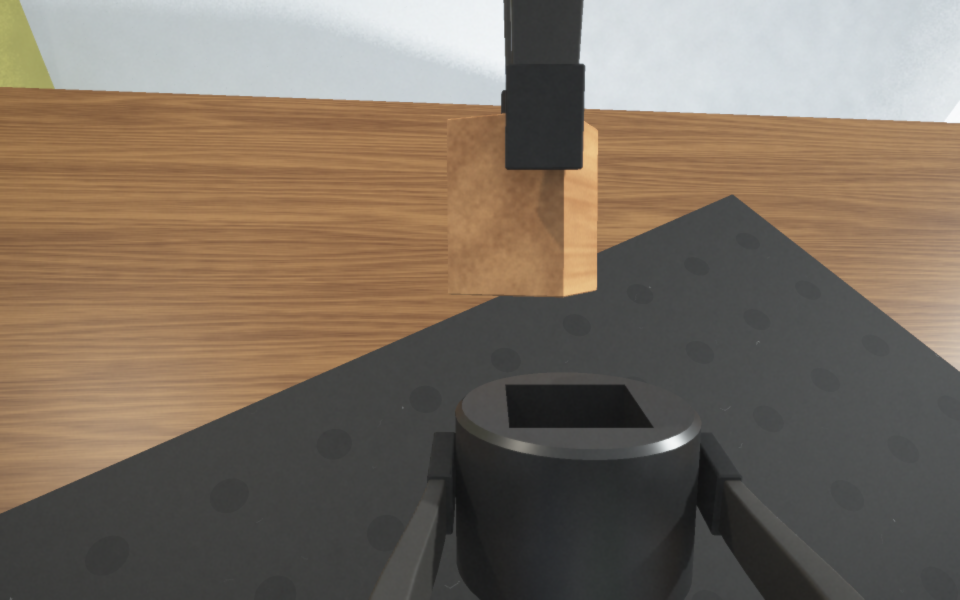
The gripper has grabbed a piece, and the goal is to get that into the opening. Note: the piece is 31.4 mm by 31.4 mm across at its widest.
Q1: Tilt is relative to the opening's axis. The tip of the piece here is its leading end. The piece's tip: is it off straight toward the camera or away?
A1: Toward, by 6.1°.
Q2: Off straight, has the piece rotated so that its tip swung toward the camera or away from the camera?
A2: Toward the camera
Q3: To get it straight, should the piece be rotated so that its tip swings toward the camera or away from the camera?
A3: Away from the camera
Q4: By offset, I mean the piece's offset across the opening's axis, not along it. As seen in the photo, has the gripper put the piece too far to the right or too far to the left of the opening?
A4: It has put it too far to the left.
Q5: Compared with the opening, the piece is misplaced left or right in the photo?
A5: Left
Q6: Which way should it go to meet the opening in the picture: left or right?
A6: Right
